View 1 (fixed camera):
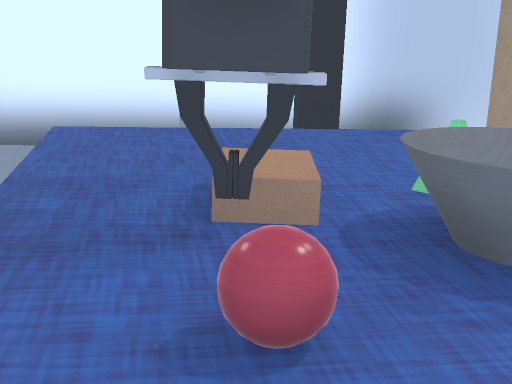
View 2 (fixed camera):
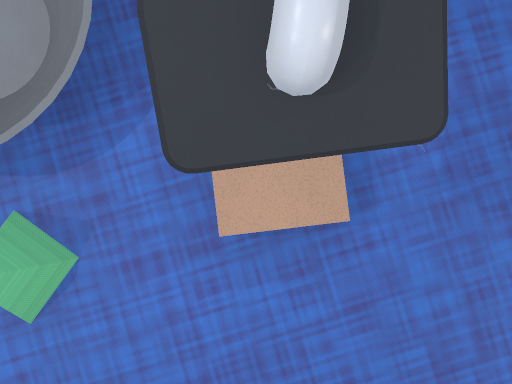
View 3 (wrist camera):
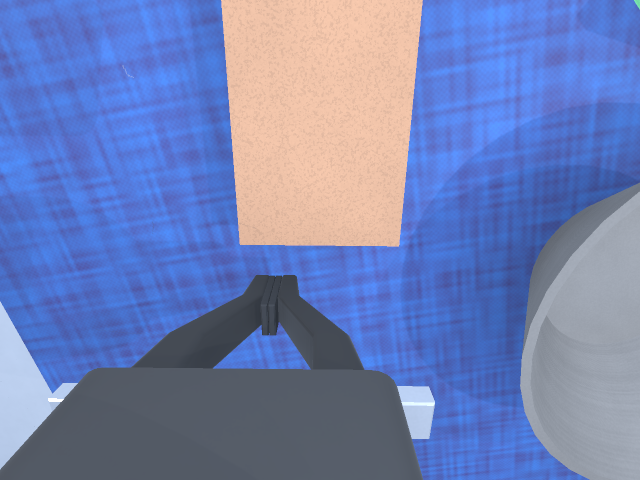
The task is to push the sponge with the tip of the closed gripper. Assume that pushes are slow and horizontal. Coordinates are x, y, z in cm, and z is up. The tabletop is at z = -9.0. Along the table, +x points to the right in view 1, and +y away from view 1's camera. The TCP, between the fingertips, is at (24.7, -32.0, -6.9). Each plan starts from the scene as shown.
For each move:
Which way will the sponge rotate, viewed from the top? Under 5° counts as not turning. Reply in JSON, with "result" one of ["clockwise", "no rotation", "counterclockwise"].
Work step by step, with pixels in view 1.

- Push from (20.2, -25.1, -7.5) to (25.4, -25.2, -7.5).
Center of mass: (265, 182)
Path: (165, 176) to (247, 179)
The line of the push goes through the center of mass.
That leaves almost no lever to turn it.
Answer: {"result": "no rotation"}

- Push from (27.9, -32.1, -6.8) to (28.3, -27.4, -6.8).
Center of mass: (265, 182)
Path: (294, 196) to (295, 177)
Looking along the push, its line passes 1.8 cm right of the center of mass.
Pushing on the right turns it counterclockwise.
Answer: {"result": "counterclockwise"}
